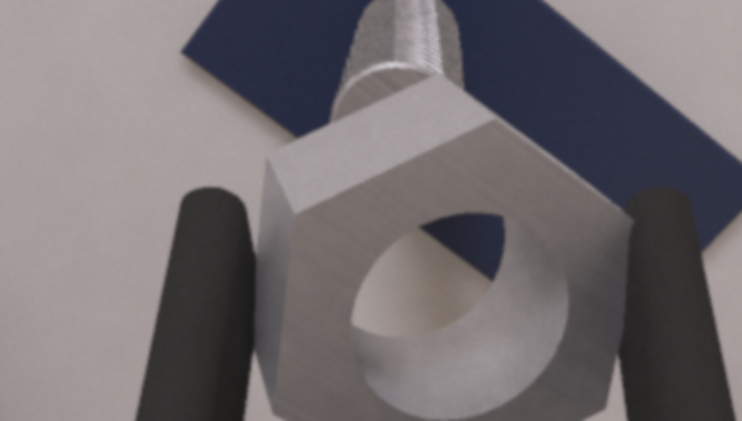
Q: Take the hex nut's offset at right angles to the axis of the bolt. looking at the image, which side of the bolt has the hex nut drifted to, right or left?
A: right
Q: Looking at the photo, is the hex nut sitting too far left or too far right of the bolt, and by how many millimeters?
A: Too far right, 2.9 mm
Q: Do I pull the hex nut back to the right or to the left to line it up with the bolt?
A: left
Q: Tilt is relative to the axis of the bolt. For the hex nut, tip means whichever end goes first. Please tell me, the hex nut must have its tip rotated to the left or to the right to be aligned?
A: To the right.
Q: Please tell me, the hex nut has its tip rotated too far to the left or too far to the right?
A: Too far to the left.
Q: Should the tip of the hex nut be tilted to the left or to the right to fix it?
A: The tip should be tilted to the right.
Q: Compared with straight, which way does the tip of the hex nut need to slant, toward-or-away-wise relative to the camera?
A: Toward the camera
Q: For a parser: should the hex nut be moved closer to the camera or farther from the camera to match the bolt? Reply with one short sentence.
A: It should be moved farther from the camera.
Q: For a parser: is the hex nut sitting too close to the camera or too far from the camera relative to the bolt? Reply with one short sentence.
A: It is too close to the camera.
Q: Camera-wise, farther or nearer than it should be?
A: Nearer
